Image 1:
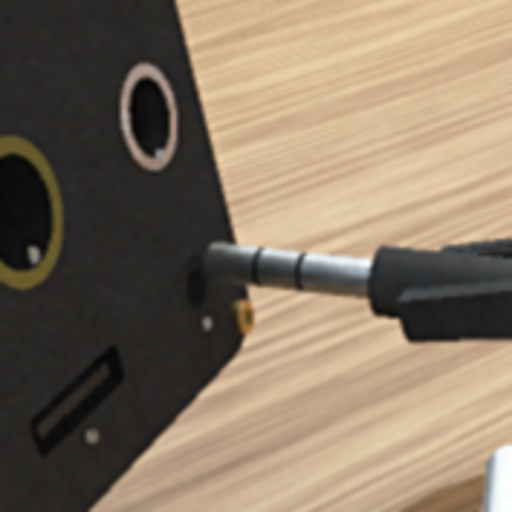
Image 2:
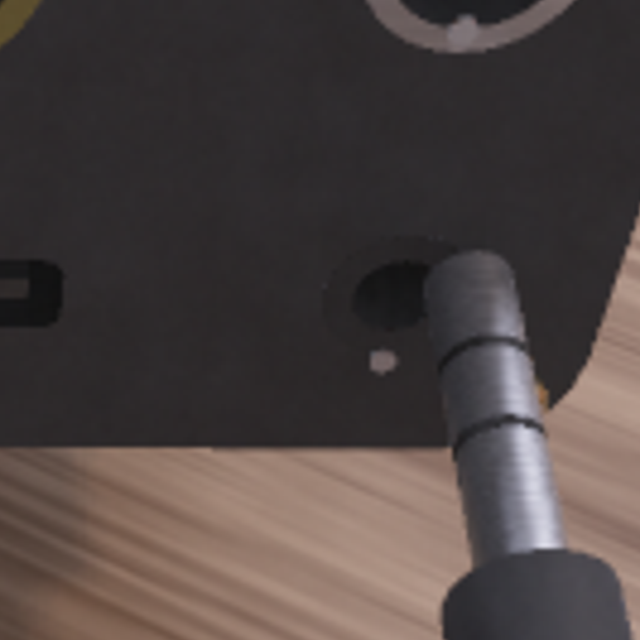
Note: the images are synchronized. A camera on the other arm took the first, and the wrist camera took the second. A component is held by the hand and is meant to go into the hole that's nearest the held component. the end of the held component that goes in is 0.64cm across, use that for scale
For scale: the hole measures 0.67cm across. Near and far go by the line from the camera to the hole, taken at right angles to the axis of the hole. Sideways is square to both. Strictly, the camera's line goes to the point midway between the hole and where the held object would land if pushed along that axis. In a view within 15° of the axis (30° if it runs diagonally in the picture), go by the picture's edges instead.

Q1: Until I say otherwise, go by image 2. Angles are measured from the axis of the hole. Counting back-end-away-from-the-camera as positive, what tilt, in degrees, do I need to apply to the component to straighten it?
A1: -5.2 degrees
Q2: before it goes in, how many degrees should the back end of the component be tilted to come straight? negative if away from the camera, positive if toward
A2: +5.2°
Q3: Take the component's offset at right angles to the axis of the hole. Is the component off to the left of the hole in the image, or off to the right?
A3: It's off to the right.
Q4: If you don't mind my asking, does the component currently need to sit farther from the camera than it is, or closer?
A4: farther
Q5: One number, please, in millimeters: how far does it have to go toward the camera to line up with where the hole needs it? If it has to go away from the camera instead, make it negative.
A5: -1 mm
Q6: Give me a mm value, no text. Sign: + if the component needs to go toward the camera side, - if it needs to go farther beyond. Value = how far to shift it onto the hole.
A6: -1
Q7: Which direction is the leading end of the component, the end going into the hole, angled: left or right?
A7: right
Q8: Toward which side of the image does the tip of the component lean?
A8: Right
